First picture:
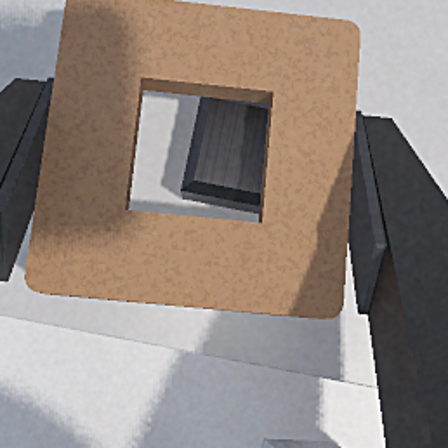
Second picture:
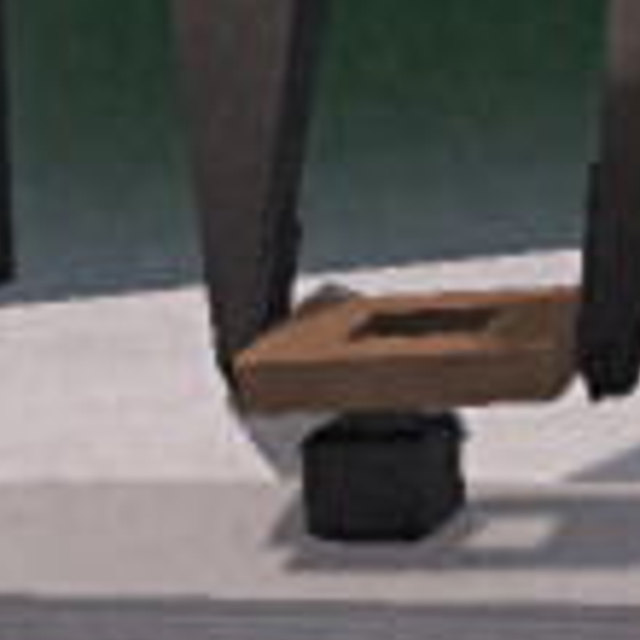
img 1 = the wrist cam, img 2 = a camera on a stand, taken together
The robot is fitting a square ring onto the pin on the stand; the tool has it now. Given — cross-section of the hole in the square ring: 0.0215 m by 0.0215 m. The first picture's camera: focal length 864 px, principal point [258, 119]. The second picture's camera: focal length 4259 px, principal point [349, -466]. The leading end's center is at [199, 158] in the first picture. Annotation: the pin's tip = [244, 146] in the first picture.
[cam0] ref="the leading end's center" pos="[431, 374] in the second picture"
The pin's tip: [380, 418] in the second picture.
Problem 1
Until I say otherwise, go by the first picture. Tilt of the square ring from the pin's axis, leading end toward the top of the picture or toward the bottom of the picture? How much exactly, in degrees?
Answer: 1.5° down
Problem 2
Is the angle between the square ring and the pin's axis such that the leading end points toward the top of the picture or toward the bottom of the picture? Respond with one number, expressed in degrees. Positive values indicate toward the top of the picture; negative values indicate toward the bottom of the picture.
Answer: -1.5
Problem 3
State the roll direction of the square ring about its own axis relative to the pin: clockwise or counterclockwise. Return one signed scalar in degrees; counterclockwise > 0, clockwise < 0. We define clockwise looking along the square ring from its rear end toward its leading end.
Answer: +5.7
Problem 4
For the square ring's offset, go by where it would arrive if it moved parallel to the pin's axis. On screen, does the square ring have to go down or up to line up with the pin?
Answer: Up
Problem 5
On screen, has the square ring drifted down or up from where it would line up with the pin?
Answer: Down
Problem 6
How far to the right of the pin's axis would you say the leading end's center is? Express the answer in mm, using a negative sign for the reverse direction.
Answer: -7.8
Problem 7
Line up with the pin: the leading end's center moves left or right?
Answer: right
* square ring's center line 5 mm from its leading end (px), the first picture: [200, 152]
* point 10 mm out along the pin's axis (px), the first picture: [247, 136]
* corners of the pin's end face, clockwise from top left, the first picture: [211, 97], [294, 114], [279, 197], [193, 180]
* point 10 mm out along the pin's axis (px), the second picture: [375, 352]
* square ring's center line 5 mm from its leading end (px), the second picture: [428, 342]
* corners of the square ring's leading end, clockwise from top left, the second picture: [233, 417], [315, 348], [617, 334], [558, 403]
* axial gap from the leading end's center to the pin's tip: 5.7 mm
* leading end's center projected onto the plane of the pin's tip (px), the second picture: [433, 412]
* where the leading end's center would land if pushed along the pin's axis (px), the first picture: [200, 163]
